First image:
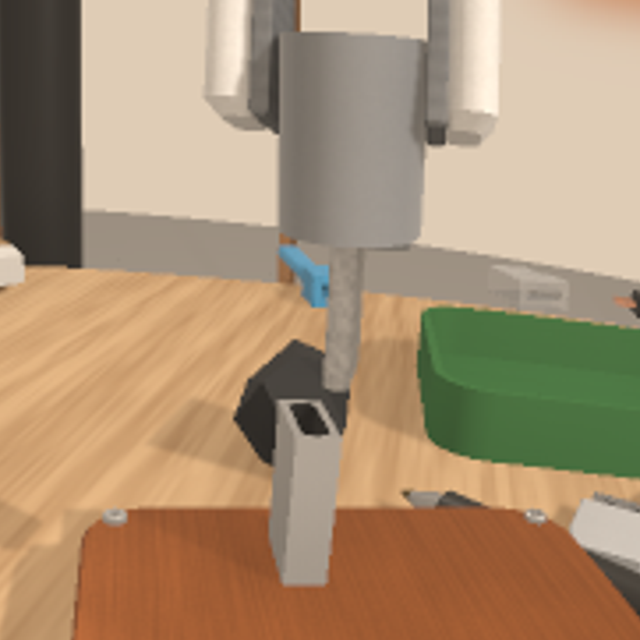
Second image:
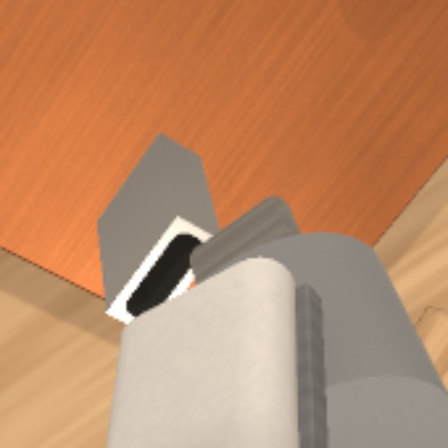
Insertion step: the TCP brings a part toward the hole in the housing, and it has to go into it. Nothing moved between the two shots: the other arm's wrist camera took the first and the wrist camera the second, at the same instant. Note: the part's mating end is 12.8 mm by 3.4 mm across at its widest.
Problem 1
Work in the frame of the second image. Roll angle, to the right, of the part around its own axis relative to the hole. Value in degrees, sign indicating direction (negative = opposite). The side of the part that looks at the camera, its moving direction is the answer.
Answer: 19
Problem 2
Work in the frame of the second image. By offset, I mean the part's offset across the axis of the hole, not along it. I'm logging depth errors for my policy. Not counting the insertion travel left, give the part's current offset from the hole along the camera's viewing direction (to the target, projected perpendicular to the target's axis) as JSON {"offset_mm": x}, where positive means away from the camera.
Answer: {"offset_mm": -10.7}
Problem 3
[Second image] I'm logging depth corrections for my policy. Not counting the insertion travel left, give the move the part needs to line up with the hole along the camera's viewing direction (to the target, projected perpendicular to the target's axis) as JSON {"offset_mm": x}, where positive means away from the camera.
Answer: {"offset_mm": 10.7}
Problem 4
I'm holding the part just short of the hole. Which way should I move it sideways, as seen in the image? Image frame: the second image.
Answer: Left.
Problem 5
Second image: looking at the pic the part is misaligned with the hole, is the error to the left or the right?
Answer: to the right
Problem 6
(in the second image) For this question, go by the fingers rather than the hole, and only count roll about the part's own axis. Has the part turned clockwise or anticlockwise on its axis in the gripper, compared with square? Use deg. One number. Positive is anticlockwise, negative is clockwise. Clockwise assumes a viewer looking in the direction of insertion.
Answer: 0
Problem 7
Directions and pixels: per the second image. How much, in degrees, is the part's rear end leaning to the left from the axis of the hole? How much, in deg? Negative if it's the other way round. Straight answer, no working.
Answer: -1
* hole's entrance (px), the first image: (308, 418)
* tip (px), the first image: (341, 375)
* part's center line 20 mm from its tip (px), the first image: (349, 222)
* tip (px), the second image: (239, 232)
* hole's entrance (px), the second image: (163, 277)
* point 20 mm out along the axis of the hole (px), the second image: (180, 371)
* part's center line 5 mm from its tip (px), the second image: (246, 255)
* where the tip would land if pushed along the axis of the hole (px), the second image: (225, 185)
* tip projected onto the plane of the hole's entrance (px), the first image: (333, 457)
